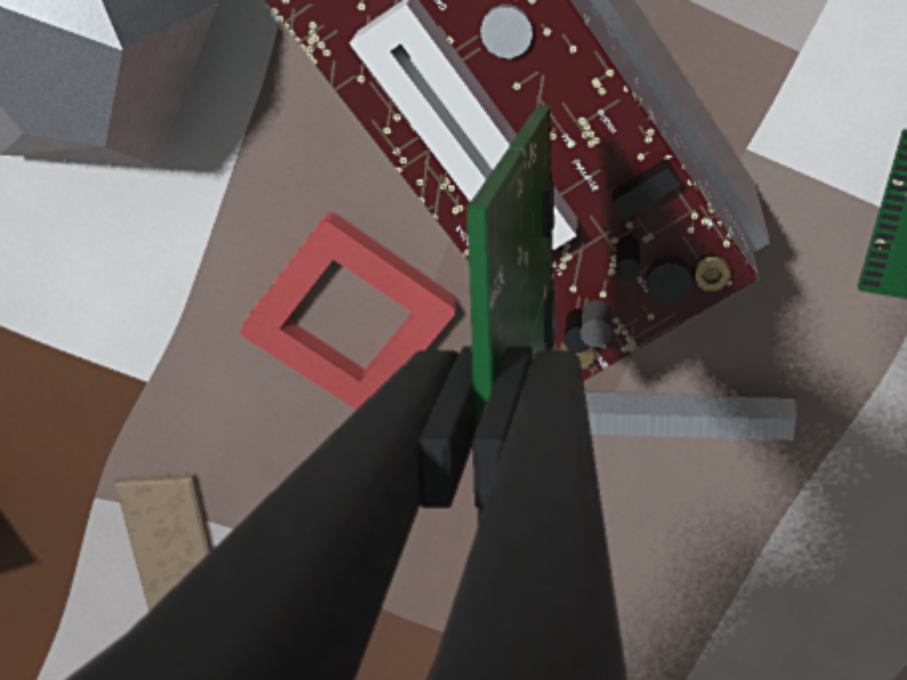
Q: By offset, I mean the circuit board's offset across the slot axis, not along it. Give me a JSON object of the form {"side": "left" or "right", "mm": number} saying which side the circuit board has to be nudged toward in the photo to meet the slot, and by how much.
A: {"side": "left", "mm": 13}
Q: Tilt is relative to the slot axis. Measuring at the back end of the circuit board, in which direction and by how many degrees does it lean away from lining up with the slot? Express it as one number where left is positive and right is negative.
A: +4°
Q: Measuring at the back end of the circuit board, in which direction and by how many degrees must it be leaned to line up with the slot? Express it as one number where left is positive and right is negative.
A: -4°
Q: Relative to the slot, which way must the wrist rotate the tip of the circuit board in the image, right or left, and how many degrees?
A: Left, 4 degrees
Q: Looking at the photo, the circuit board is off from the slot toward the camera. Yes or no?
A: No
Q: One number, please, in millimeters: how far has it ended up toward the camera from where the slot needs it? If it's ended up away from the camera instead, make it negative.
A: -2 mm
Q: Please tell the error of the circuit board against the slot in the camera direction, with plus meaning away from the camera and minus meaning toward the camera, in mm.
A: +2 mm
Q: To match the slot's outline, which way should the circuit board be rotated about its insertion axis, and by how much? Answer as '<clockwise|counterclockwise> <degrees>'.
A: counterclockwise 33
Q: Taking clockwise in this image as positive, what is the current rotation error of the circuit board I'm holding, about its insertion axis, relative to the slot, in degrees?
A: +33°
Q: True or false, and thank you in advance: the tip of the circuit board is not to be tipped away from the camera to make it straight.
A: True
